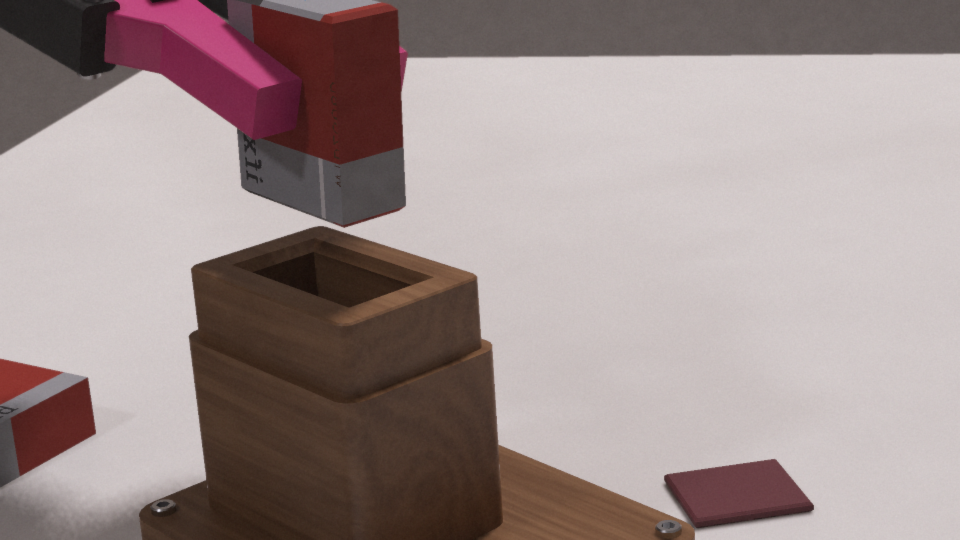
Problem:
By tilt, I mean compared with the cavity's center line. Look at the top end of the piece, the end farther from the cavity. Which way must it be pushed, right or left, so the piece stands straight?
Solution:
Left
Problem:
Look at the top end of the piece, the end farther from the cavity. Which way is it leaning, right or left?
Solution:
Right
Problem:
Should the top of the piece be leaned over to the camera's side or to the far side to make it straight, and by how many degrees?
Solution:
To the far side, 2 degrees.
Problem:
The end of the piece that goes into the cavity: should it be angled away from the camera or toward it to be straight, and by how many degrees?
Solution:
Toward the camera, 2°
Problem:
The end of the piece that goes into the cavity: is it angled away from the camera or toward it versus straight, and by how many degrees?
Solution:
Away from the camera, 2°
